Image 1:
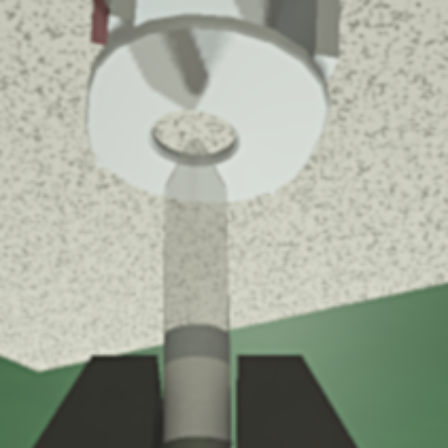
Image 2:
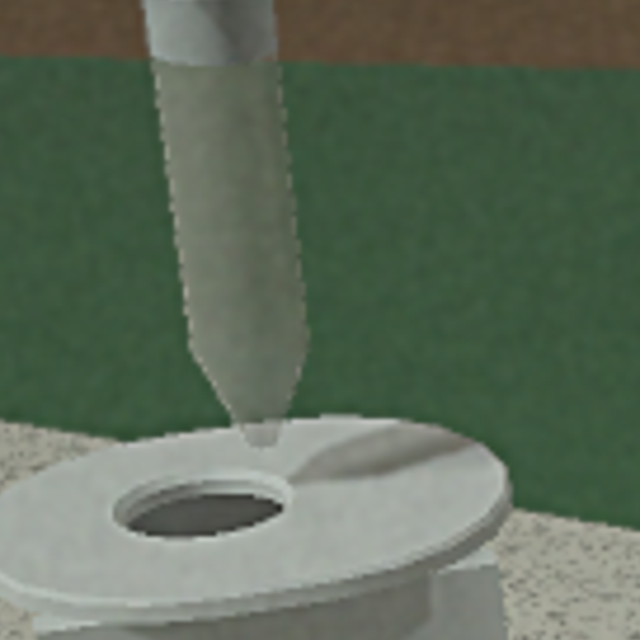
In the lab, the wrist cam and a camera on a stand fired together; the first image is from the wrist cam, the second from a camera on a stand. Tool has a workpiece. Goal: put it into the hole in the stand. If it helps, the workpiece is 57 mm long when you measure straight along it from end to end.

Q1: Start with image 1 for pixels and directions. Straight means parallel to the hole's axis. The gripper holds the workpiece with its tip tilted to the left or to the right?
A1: The tip is tilted to the left.
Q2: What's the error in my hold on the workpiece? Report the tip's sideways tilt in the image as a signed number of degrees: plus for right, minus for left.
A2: -4°
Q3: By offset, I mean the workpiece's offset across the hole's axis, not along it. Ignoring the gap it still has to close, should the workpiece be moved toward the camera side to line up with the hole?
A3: No
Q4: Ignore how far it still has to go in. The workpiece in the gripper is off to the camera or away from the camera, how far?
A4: To the camera, 4.9 mm.
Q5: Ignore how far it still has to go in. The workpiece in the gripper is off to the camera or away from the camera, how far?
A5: To the camera, 4.9 mm.
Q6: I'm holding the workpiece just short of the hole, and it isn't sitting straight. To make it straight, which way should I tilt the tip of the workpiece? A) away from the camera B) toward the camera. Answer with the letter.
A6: B
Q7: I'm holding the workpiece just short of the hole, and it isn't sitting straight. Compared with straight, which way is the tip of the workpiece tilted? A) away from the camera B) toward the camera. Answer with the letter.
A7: A
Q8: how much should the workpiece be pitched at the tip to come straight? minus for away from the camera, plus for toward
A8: +2°
